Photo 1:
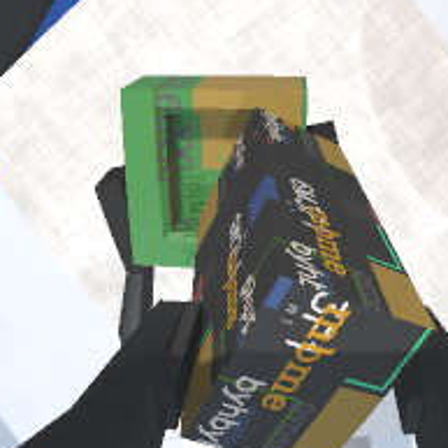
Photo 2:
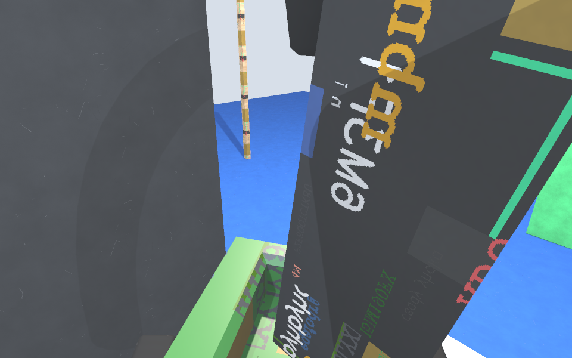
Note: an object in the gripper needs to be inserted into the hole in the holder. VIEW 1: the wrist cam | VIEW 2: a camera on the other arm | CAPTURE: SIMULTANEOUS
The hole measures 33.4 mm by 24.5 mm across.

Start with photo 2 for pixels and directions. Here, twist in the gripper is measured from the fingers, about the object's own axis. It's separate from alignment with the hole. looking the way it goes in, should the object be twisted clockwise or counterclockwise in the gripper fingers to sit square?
counterclockwise

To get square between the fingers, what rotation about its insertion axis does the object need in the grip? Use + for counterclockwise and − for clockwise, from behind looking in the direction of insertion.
27°

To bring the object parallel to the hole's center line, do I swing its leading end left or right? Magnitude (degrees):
Right, 6 degrees

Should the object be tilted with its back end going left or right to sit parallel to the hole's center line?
Left

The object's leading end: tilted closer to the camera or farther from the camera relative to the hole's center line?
Farther

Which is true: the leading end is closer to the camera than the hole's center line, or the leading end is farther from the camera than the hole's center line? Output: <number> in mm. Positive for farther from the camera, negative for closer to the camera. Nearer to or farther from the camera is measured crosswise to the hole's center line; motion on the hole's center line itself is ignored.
0

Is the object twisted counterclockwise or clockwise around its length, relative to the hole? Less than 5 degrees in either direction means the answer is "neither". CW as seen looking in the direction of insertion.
Clockwise

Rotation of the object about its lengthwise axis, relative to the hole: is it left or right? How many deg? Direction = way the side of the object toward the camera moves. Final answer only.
Left, 26 degrees
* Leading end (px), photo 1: (268, 181)
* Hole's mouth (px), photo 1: (212, 178)
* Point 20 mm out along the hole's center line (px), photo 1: (199, 207)
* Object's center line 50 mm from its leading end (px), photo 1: (286, 293)
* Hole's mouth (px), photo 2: (297, 318)
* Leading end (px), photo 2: (366, 326)
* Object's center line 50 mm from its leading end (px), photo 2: (457, 102)
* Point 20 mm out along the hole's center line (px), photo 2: (300, 248)
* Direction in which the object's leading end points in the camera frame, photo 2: [-0.10, 0.82, 0.56]
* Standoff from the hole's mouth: 2 mm
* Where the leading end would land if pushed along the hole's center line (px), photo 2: (365, 332)
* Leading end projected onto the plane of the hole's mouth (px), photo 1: (268, 179)

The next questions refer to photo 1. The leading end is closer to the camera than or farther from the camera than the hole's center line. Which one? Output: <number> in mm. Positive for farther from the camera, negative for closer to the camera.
-4

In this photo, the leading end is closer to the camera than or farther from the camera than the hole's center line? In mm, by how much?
Closer, 4 mm
